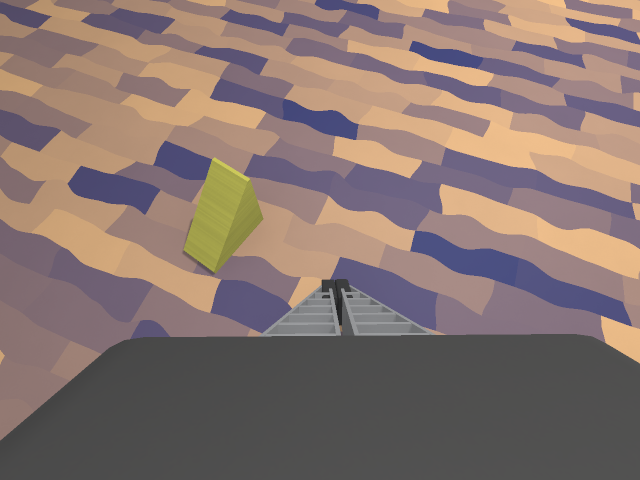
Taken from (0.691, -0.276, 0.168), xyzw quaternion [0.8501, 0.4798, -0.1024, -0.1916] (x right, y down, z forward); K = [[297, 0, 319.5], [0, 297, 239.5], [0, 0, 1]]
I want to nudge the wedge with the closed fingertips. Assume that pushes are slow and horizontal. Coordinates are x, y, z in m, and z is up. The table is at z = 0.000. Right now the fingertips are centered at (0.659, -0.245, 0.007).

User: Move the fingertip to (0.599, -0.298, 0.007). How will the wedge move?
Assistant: It slides, and turns clockwise by about 35° (seen from above).

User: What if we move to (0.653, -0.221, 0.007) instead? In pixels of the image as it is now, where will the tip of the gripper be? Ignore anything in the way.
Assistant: (365, 263)

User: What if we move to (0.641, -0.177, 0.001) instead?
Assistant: (409, 217)

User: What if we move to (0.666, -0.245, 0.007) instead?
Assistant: (342, 303)
